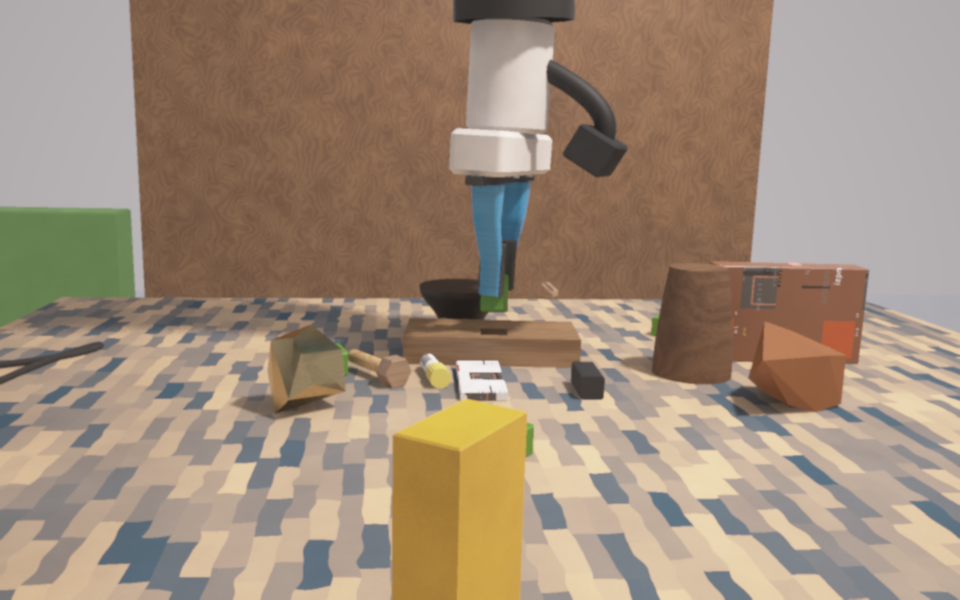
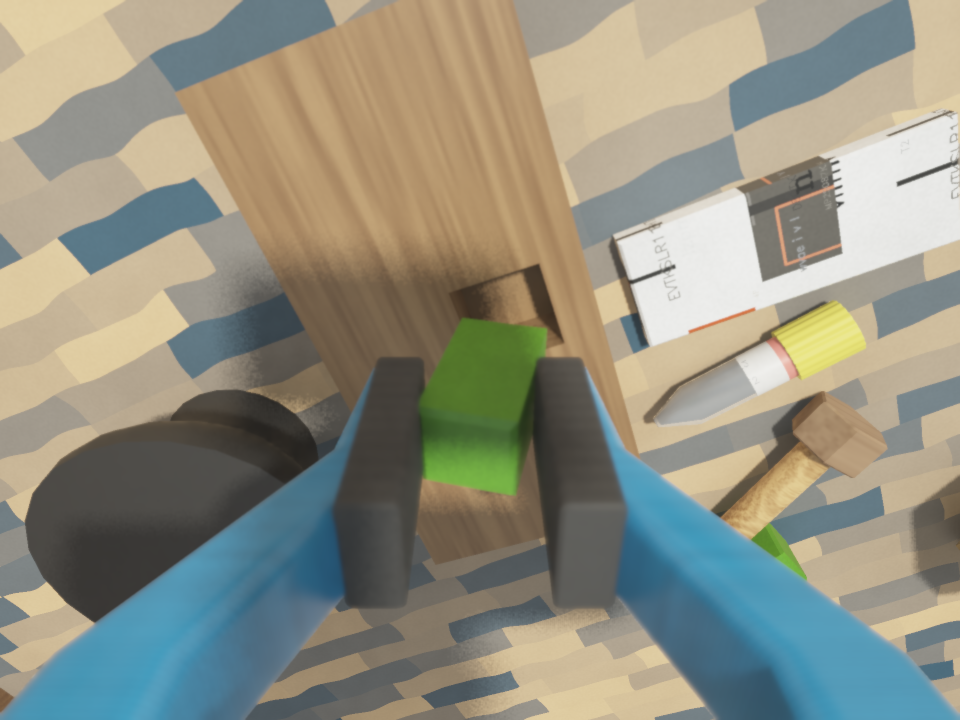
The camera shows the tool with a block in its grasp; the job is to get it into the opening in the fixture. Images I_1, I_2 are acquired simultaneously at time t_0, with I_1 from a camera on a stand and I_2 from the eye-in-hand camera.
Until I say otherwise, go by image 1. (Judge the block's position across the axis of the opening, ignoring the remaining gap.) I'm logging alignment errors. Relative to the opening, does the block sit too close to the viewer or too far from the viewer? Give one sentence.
It sits too far from the viewer.
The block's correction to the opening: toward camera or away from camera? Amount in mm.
Toward camera, 1.3 mm.
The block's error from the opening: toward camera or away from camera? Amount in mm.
Away from camera, 1.3 mm.
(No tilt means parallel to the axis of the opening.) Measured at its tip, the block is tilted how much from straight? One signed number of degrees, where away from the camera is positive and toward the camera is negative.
-15.9°
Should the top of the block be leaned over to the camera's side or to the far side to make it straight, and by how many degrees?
To the camera's side, 15.9 degrees.
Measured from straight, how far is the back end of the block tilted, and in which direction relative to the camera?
15.9°, away from the camera
